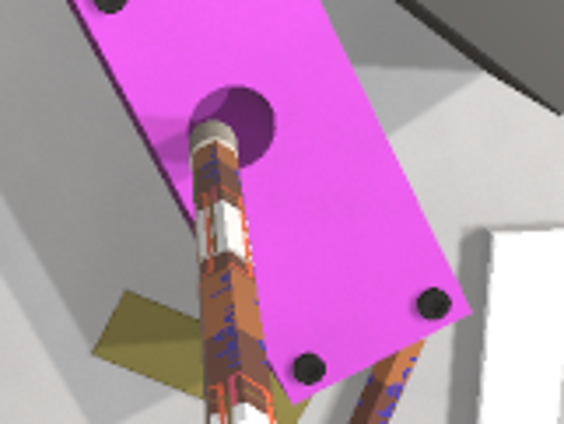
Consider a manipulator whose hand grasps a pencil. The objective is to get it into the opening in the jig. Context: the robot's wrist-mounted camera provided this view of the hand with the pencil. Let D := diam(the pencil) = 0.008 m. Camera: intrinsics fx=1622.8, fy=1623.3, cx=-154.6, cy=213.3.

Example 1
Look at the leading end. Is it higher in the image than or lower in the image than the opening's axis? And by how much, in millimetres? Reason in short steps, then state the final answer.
Leading end at [212, 141], opening at [231, 128]
Gap along the axis ≈ 0.8 mm
Pushed straight in, it lands at [211, 140]
Its miss has a component of 12.0 px down in the image
Scale that way ≈ 5.6 px/mm
Offset = 12.0 / 5.6 = 2.1 mm
Answer: Lower, 2.1 mm
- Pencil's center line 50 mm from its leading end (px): [221, 236]
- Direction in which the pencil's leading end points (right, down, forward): [0.18, -0.31, 0.93]
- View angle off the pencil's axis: 16°
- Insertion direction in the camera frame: [-0.02, -0.32, 0.95]
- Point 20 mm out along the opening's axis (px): [262, 162]
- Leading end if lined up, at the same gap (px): [232, 129]
